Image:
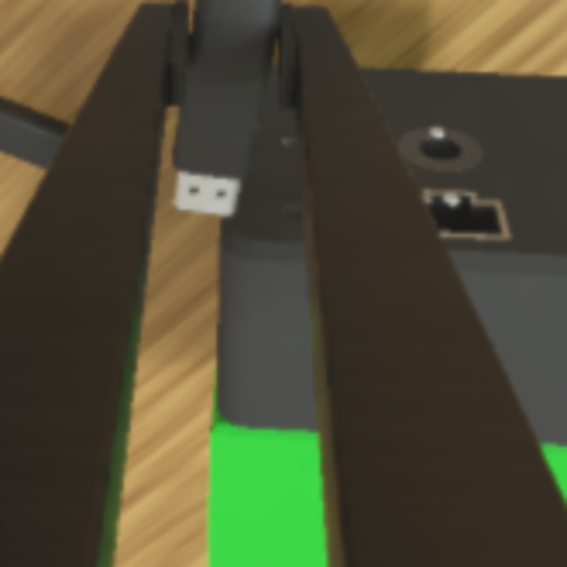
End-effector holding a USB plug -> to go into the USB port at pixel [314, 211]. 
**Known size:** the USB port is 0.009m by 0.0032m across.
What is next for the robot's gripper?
Swing the USB plug's back end 7.4 degrees left, pivoting on its tip. Roll it 2.2 degrees clockwise, as seen from its back end. Shift the USB plug 0.0151 m right and 0.0030 m away from the camera. Then push it straight in.
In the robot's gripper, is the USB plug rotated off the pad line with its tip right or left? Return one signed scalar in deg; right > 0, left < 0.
-7.4
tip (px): [204, 208]
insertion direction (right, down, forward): [-0.02, 0.90, 0.44]
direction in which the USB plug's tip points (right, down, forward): [-0.15, 0.90, 0.41]
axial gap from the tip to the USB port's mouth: 0.0018 m
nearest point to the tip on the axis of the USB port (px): [315, 200]
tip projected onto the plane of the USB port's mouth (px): [203, 219]
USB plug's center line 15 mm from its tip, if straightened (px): [205, 111]
